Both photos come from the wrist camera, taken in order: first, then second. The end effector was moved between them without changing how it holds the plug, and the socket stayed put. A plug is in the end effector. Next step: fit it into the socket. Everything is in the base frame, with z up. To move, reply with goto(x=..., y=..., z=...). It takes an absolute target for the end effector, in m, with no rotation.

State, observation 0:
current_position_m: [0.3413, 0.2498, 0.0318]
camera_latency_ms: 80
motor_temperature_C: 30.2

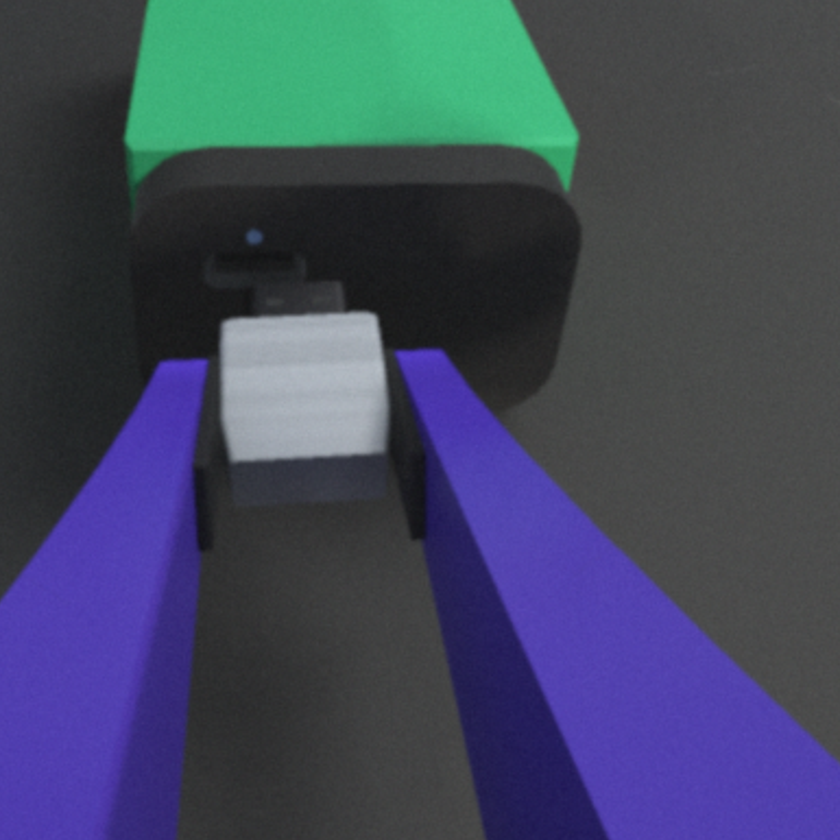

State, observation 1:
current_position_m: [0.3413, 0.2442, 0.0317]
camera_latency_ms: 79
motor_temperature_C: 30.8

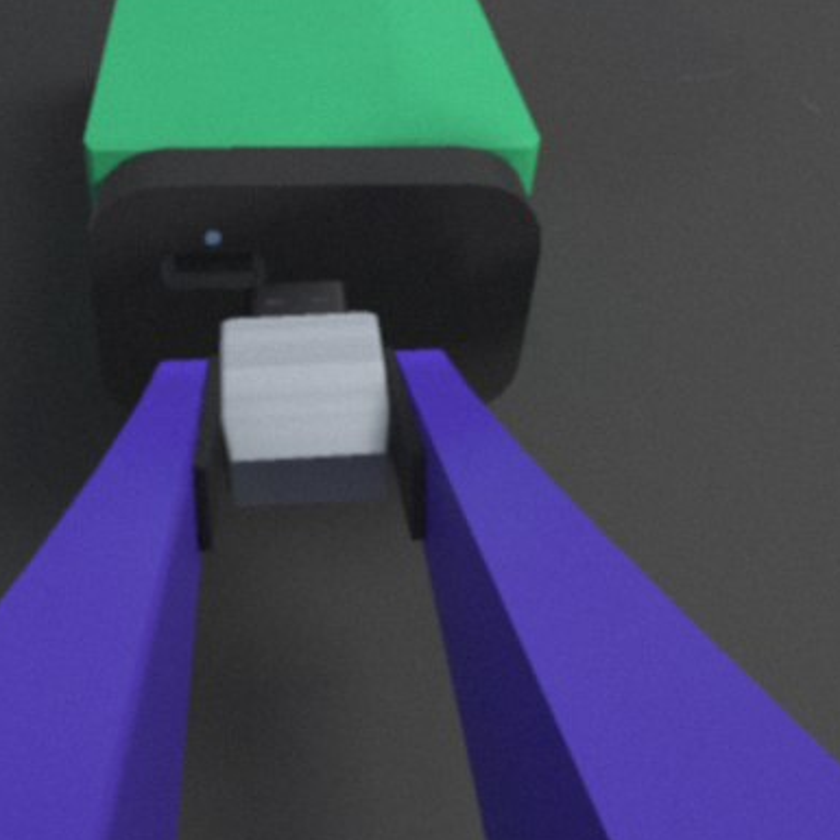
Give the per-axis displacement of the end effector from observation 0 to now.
[0.0000, -0.0056, -0.0001]

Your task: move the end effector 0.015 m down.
goto(x=0.3413, y=0.2442, z=0.0167)
